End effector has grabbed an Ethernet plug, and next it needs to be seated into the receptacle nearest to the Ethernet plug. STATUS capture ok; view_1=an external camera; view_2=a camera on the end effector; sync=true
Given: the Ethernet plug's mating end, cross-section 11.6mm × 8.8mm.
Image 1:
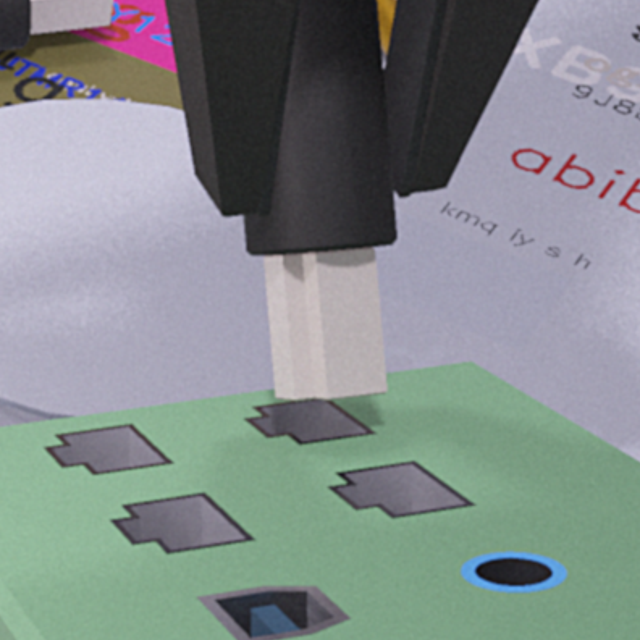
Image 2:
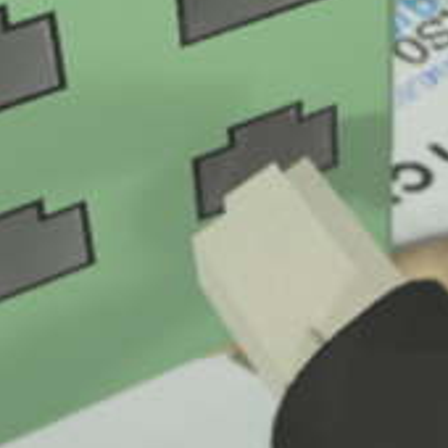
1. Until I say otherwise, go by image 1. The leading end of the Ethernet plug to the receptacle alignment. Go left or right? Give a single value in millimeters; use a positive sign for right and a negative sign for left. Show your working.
Tip at [334, 394], receptacle at [312, 420]
Gap along the axis ≈ 3.4 mm
Pushed straight in, it lands at [334, 426]
Its miss has a component of 21.8 px right
Scale that way ≈ 9.64 px/mm
Offset = 21.8 / 9.64 = 2.3 mm
=> -2.3
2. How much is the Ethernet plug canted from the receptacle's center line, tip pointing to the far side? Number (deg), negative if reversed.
-13
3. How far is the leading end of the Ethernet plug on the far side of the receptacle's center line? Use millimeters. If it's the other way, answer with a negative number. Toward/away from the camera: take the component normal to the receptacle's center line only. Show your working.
Image 1: tip at [334, 394], receptacle at [312, 420]
Image 2: tip at [251, 216], receptacle at [267, 162]
Let g be the gap along the axis, d the offset away from image 1's camera, and s the offset to the right in image 1
s ≈ 2.3 mm
In image 1 it looks 2.6 mm out along the axis: 0.95 g + 0.32 d = 2.6
In image 2 it looks -3.0 mm across the axis (right is positive): 0.82 d - 0.57 s = -3.0
Solving: g = 3.4 mm, d = -2.1 mm
=> -2.1
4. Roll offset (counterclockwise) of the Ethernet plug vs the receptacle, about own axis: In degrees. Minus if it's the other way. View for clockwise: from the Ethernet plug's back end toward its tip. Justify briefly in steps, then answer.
Across its tip, its midline runs from [295, 399] to [372, 390]
Matched to the receptacle, that would run from [294, 399] to [373, 390]
So it's rolled about 2° counterclockwise
=> 2
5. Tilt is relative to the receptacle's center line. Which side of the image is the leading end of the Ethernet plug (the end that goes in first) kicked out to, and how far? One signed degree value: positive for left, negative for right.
-4°
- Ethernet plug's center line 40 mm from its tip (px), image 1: [301, 9]
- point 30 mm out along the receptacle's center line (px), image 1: [306, 139]
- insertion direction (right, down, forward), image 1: [0.05, 0.97, 0.25]
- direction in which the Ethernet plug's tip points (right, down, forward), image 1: [0.09, 1.00, 0.01]
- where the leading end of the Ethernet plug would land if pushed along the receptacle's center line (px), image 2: [239, 183]
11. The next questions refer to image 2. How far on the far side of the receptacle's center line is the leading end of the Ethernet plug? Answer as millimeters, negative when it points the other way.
0.7
